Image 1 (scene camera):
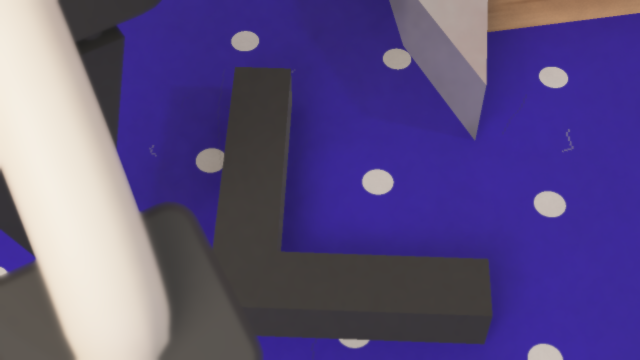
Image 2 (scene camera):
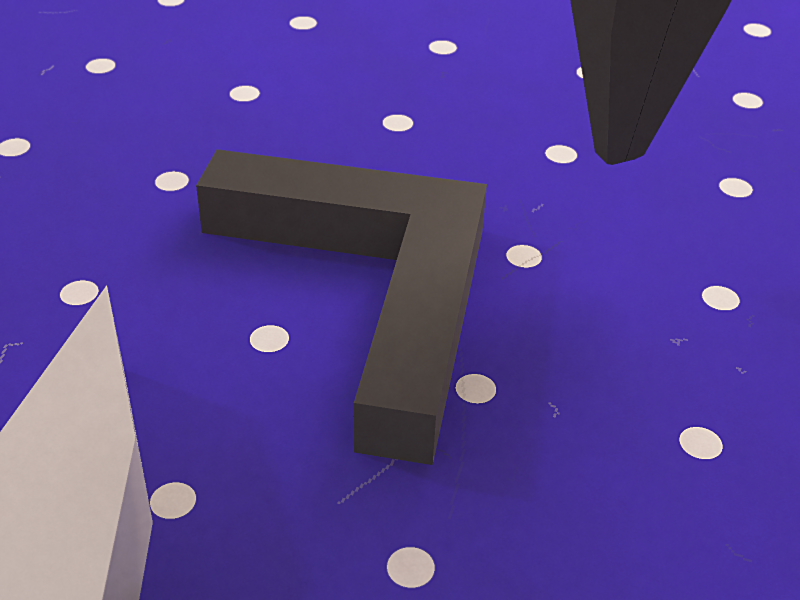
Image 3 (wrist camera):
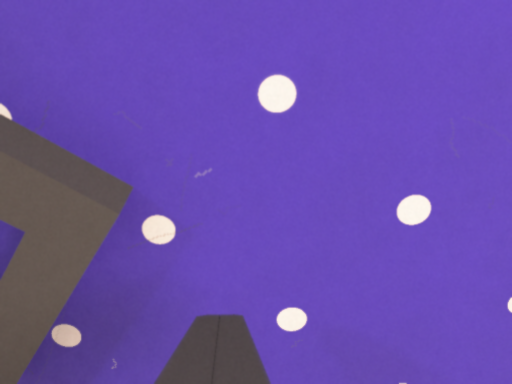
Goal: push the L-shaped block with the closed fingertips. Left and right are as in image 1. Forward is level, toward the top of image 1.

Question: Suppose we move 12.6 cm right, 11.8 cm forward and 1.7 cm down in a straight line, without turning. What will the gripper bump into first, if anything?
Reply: The hammer
